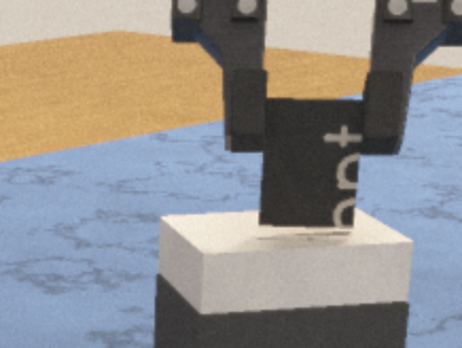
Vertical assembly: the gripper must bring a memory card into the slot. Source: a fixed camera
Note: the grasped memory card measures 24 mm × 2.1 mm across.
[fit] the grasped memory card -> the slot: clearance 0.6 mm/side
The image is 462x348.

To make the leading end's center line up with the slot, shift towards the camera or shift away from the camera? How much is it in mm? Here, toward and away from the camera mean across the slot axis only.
Hard to tell from this view: probably between 3 mm towards and 7 mm away. I'd look again from closer, or from another side.
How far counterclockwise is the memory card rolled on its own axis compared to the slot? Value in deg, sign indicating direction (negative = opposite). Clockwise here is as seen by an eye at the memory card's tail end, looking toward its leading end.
-19.4
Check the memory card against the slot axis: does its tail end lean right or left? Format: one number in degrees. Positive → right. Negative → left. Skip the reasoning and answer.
0.3
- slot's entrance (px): (304,235)
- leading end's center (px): (305,226)
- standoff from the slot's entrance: 2 mm
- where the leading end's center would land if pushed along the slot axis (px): (304,235)
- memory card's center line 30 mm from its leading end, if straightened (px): (314,107)
